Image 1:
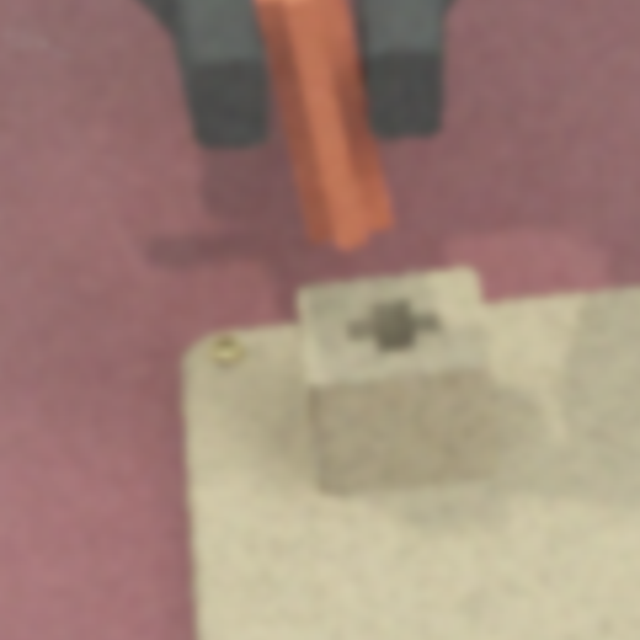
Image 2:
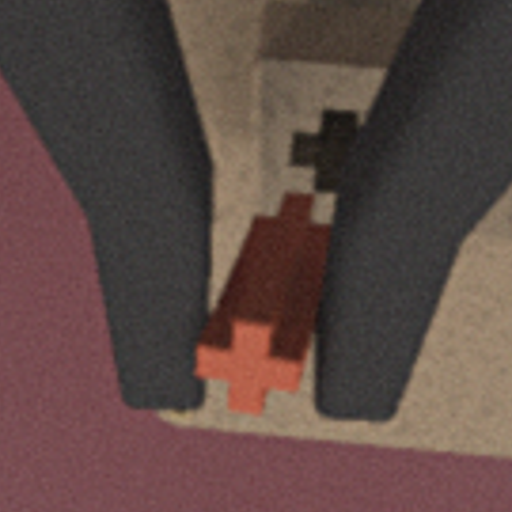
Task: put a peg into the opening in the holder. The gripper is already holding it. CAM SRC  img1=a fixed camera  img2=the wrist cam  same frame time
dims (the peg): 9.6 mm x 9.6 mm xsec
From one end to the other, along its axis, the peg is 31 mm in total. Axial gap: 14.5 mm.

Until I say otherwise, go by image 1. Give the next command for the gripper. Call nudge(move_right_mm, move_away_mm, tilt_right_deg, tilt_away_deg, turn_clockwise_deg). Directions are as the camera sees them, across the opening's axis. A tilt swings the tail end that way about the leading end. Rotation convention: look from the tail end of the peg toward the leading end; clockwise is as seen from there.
nudge(3.9, 2.0, 7, -9, 0)

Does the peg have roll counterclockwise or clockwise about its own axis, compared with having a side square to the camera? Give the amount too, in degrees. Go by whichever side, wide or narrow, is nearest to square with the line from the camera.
Hard to tell from this view: probably between 14° clockwise and 14° counterclockwise. A closer look or another angle would help.
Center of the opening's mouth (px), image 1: [393, 326]
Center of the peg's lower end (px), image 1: [351, 231]
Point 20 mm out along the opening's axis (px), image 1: [380, 177]
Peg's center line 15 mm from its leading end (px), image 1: [324, 111]
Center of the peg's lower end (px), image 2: [296, 232]
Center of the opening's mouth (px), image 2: [335, 153]
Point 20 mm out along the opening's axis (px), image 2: [331, 250]
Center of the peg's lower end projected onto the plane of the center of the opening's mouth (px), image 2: [301, 164]
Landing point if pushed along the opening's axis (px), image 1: [360, 338]
